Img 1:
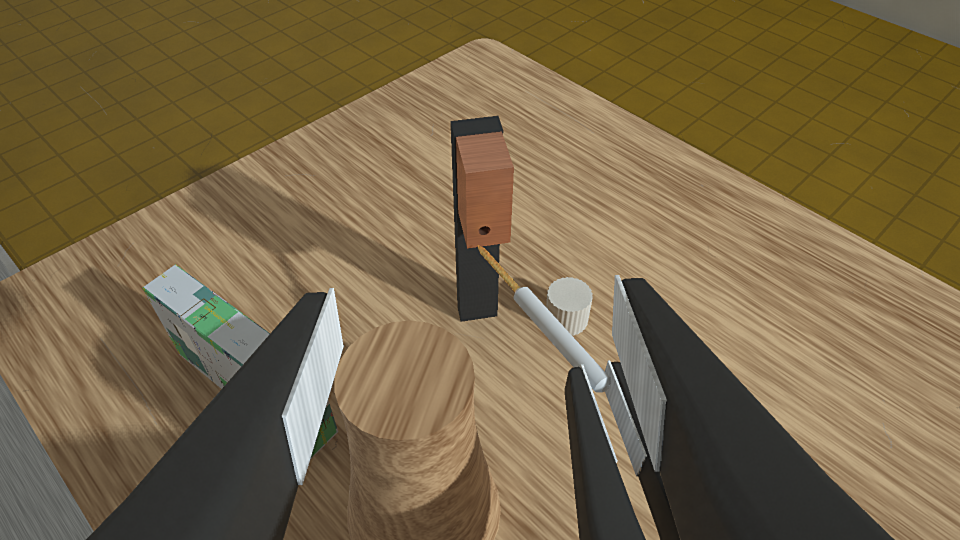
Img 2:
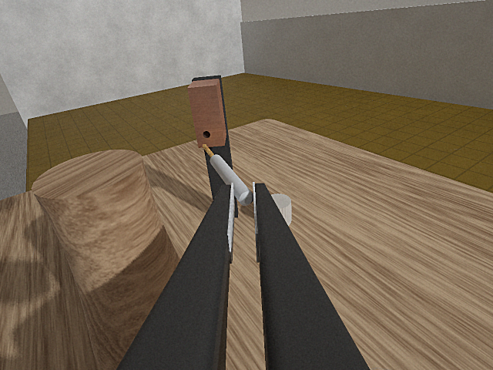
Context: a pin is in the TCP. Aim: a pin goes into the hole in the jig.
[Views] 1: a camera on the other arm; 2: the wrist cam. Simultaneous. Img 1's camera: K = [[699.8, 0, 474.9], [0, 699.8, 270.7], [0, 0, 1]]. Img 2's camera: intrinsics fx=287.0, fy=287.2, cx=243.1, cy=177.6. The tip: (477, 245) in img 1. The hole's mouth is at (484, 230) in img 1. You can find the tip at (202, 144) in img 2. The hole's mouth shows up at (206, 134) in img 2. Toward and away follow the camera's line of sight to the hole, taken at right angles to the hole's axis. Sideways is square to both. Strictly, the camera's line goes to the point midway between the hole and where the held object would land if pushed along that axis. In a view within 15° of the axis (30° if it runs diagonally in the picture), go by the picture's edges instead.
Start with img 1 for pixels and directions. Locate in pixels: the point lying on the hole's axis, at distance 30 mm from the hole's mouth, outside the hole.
(497, 280)

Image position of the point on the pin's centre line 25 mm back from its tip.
(508, 279)

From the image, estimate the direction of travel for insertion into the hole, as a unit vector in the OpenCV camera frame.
[-0.18, -0.74, 0.65]

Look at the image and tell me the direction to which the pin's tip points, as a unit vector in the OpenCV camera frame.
[-0.53, -0.61, 0.59]

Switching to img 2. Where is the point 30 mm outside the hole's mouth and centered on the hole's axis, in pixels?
(201, 151)

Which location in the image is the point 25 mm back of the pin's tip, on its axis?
(211, 155)

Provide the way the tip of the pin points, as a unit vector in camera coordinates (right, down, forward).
[-0.36, -0.40, 0.85]

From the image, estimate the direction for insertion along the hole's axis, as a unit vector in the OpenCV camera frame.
[0.00, -0.49, 0.87]

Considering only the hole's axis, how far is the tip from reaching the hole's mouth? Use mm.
2 mm

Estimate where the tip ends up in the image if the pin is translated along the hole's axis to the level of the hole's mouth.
(203, 143)

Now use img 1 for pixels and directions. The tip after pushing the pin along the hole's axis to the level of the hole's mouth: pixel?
(476, 241)

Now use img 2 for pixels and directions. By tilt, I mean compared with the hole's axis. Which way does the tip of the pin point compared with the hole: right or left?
Left

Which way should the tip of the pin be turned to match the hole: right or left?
Right

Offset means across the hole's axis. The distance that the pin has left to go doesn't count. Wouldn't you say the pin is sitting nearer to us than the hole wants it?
No

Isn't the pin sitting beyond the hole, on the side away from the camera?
Yes

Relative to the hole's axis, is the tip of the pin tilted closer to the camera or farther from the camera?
farther

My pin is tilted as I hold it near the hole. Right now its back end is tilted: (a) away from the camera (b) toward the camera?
b

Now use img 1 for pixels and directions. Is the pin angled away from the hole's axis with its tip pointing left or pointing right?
left
